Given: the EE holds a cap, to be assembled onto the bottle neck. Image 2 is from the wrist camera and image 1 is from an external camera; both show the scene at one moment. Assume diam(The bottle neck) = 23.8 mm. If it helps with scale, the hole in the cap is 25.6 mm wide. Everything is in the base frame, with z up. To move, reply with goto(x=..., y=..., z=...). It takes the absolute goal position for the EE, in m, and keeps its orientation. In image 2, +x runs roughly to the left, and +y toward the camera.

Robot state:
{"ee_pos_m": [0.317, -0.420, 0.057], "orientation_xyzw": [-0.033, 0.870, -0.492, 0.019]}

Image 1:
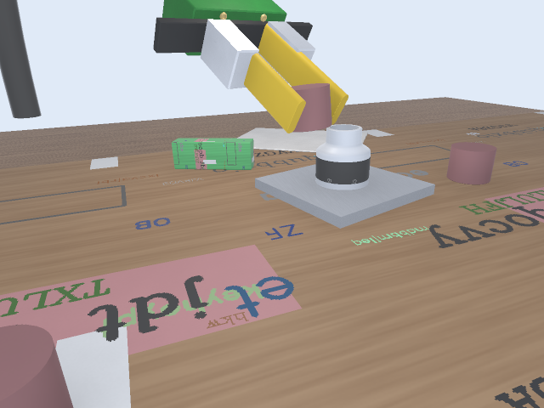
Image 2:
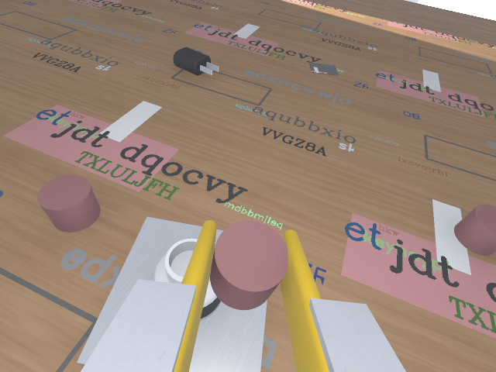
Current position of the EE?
[0.317, -0.420, 0.057]

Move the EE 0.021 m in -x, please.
goto(x=0.296, y=-0.420, z=0.057)

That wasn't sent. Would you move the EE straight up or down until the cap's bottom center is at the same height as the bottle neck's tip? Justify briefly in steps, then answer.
Now at [0.317, -0.420, 0.057]
Move by [0.000, 0.000, -0.003]
x: 0.317 + 0.000 = 0.317
y: -0.420 + 0.000 = -0.420
z: 0.057 - 0.003 = 0.054
Final answer: goto(x=0.317, y=-0.420, z=0.054)
